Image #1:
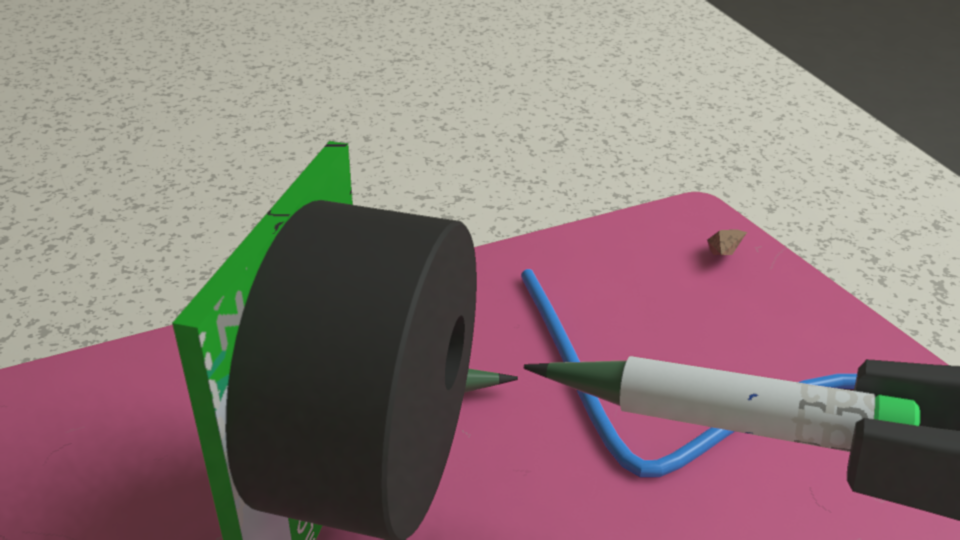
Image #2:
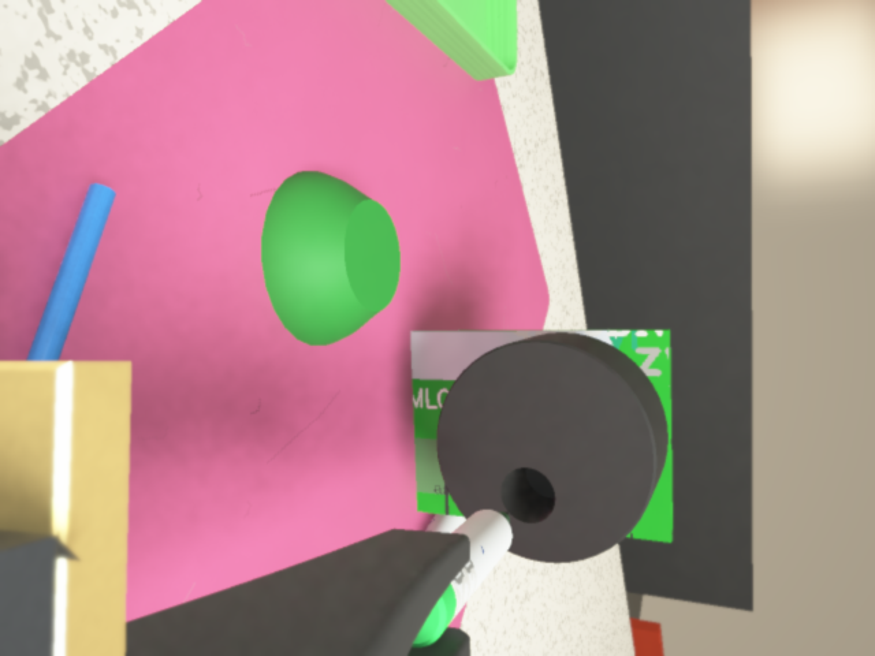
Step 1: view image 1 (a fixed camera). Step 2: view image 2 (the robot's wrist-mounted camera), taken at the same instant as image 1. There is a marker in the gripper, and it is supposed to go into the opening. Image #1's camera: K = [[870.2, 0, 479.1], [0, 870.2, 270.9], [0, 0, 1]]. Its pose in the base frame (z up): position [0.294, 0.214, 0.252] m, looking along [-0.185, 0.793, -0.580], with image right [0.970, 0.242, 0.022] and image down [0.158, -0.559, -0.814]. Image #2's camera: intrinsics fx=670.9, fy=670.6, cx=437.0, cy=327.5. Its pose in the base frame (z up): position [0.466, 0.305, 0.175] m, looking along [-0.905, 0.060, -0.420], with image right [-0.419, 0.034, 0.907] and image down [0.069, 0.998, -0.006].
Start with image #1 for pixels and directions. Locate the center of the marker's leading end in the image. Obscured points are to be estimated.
(524,366)
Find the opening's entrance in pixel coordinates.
(455,352)
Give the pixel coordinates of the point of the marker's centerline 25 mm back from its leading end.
(621,382)
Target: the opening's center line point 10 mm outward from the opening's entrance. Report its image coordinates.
(493,359)
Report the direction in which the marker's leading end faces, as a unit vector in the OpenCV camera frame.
[-0.93, -0.12, 0.35]
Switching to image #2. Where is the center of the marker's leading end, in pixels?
(507,514)
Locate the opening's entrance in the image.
(527,495)
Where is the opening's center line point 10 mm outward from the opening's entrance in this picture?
(518,504)
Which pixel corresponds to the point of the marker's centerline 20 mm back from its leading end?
(493,528)
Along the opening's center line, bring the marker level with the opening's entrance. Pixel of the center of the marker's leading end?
(524,497)
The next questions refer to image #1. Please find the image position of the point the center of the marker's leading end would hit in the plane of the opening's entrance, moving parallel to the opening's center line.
(455,354)
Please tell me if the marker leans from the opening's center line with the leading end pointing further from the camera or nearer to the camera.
Further
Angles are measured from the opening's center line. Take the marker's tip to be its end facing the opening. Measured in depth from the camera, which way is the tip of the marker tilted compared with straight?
Away from the camera
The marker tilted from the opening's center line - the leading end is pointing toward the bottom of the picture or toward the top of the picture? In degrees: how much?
1° down
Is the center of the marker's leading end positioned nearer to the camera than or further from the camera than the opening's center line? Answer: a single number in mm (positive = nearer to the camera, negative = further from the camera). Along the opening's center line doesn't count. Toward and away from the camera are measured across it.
-1.4
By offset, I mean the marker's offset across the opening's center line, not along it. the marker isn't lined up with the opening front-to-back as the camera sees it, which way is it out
back, away from the camera
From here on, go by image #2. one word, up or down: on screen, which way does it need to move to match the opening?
up
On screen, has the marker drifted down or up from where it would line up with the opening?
Down
